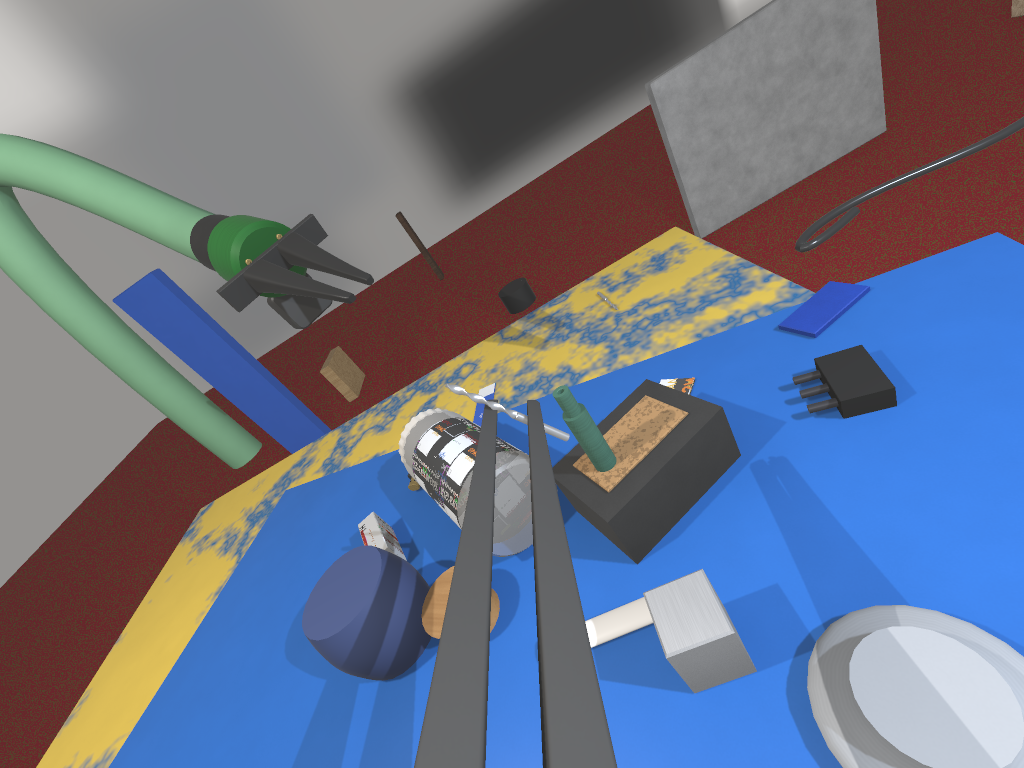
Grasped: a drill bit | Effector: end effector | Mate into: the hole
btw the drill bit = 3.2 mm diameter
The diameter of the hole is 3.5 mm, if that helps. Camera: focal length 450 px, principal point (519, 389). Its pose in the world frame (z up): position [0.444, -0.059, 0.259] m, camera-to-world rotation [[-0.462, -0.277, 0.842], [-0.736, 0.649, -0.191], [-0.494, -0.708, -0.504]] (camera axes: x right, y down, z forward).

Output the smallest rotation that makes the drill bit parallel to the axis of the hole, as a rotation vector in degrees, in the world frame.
[27, -17, 0]
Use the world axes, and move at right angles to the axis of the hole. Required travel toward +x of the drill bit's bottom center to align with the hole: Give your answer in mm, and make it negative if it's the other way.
31
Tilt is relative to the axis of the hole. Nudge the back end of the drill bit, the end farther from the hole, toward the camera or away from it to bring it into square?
Toward the camera
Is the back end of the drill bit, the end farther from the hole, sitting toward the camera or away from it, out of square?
Away from it
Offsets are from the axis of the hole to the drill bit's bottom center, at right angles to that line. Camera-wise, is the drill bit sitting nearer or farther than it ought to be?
nearer
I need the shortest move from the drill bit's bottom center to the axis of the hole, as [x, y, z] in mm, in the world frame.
[31.0, -17.7, 0.0]
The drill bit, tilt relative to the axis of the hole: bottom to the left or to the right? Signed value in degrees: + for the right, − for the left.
30
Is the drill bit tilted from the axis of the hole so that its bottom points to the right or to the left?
right
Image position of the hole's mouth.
(560, 391)
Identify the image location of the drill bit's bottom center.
(567, 438)
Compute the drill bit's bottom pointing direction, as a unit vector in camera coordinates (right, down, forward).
[0.87, 0.40, 0.28]
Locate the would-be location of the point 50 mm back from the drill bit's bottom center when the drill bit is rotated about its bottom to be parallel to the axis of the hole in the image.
(504, 343)
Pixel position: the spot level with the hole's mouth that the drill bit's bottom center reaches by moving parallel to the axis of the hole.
(570, 441)
